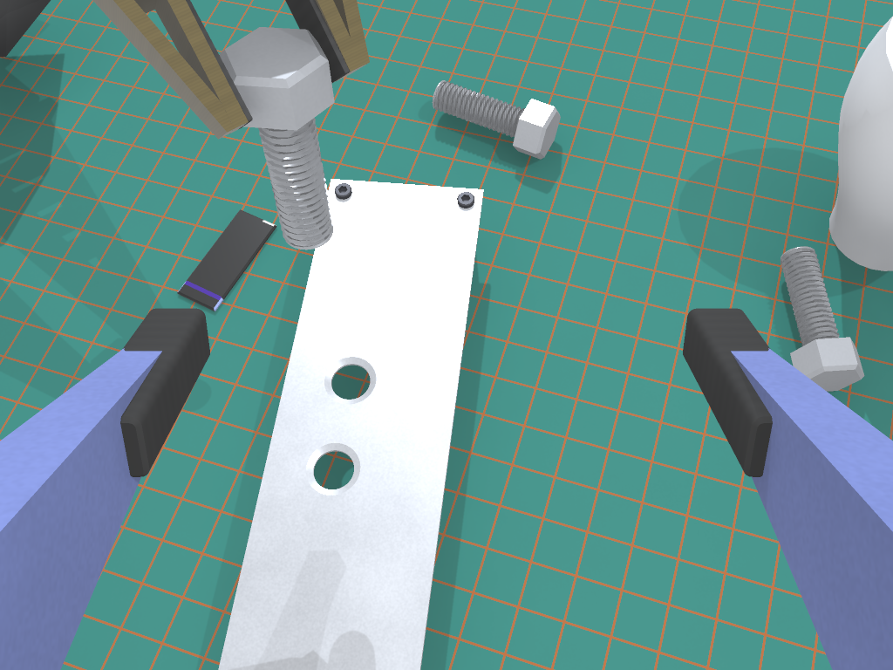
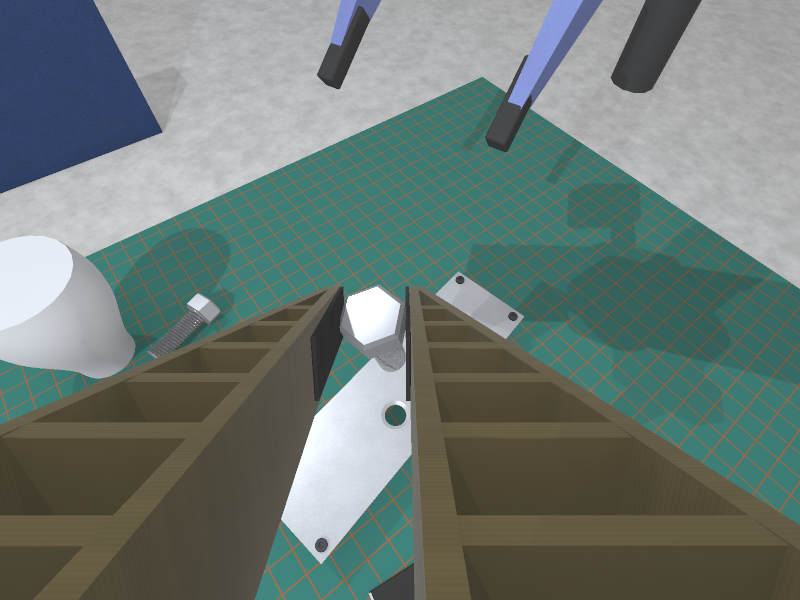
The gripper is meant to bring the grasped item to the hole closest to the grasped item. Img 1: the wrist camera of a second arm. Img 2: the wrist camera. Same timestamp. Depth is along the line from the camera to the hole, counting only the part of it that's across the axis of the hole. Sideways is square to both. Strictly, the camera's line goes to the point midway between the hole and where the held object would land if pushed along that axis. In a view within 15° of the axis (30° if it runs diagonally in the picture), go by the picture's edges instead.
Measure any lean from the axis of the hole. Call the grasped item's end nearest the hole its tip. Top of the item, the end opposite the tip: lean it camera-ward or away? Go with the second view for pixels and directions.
Away
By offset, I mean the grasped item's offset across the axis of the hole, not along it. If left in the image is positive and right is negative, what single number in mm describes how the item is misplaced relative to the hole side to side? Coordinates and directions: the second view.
+2.6 mm
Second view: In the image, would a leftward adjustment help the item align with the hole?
No
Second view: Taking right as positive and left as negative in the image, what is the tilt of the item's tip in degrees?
7.6°
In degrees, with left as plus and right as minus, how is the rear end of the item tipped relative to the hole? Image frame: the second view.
+7.6°
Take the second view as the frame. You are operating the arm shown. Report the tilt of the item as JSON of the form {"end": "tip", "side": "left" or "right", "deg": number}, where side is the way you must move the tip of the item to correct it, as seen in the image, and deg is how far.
{"end": "tip", "side": "left", "deg": 7.6}
